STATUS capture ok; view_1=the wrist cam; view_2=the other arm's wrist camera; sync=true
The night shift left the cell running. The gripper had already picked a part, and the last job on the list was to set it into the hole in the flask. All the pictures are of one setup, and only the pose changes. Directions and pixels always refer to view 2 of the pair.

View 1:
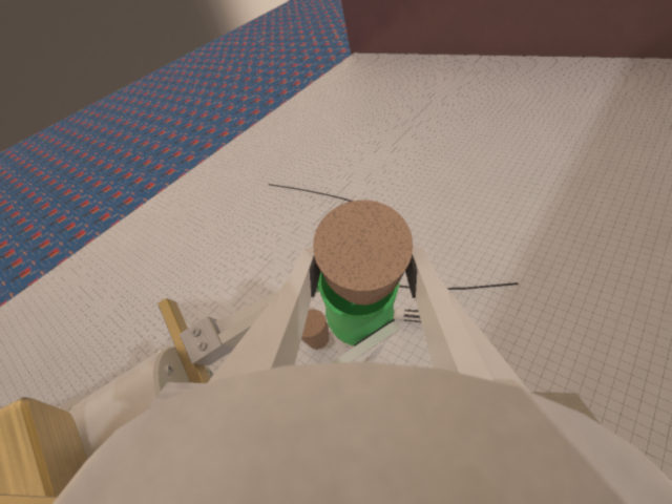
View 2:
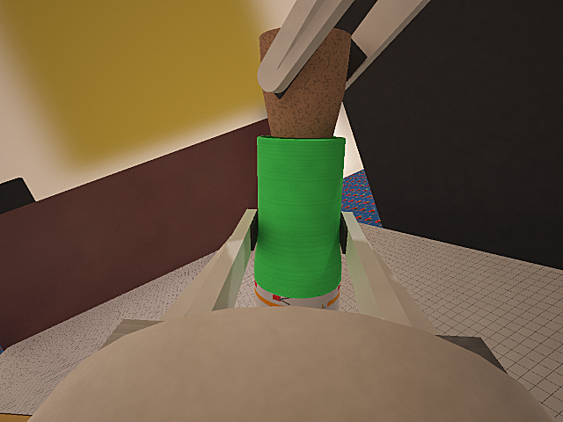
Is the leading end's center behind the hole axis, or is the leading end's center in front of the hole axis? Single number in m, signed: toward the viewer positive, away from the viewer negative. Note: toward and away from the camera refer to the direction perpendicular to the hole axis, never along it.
-0.0022
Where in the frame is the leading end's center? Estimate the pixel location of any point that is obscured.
(302, 136)
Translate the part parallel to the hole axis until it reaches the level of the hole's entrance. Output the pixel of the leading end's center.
(301, 136)

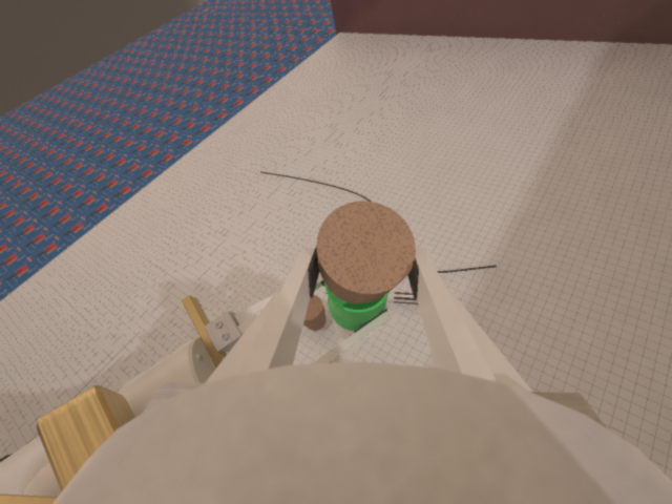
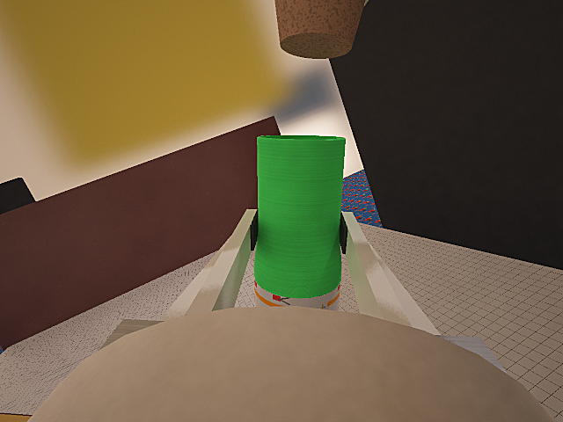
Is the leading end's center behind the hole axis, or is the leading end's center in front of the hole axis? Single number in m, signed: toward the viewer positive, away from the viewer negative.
0.0049
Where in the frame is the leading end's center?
(315, 47)
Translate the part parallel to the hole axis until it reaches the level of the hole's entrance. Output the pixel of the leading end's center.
(312, 137)
